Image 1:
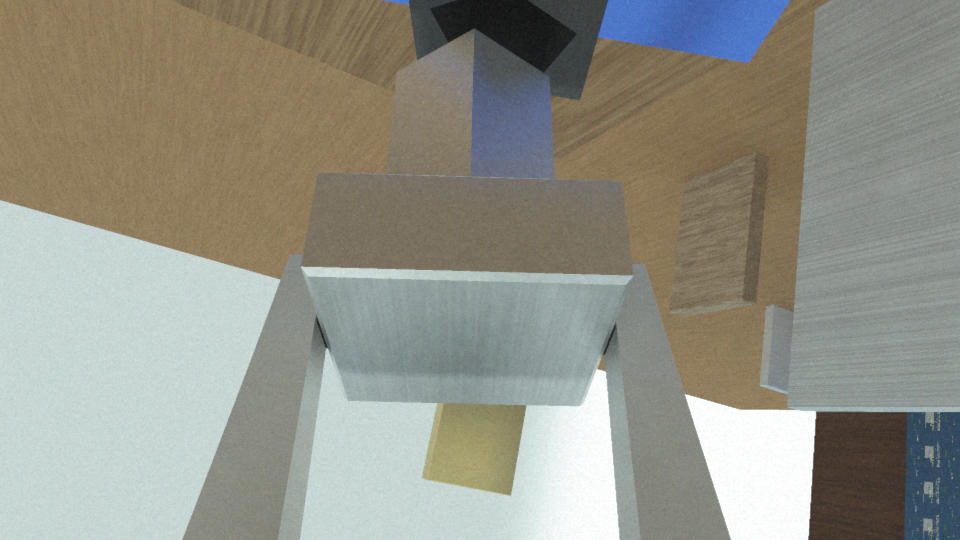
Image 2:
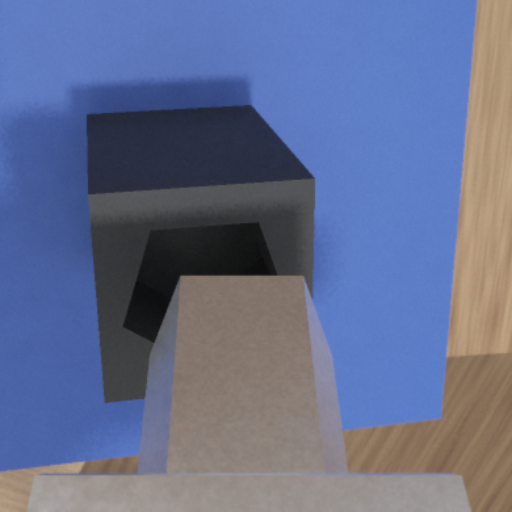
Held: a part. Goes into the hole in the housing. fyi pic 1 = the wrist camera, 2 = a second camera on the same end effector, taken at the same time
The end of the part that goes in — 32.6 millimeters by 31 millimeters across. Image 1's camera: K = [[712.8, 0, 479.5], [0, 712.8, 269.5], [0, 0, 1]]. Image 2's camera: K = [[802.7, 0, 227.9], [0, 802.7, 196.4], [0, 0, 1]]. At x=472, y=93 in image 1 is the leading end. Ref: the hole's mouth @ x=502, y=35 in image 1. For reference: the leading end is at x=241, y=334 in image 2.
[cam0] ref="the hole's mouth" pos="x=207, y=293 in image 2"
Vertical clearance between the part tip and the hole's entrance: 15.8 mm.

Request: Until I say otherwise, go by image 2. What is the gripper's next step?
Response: Tilt the part's tail end 14° right and 14° toward the camera, pivoting on its leading end. Shift the part 3.4 mm left and 1.5 mm toward the camera. Then guide it straight in.
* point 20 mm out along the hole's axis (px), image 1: x=485, y=113
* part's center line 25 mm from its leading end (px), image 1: x=470, y=180
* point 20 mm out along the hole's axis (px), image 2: x=224, y=346
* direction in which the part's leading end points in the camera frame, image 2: [0.00, -0.60, 0.80]
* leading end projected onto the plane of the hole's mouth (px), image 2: x=226, y=294
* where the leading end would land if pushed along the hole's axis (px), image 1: x=486, y=31
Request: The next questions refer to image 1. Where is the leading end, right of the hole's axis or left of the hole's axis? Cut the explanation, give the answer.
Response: left
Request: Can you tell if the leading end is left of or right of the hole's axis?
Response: left
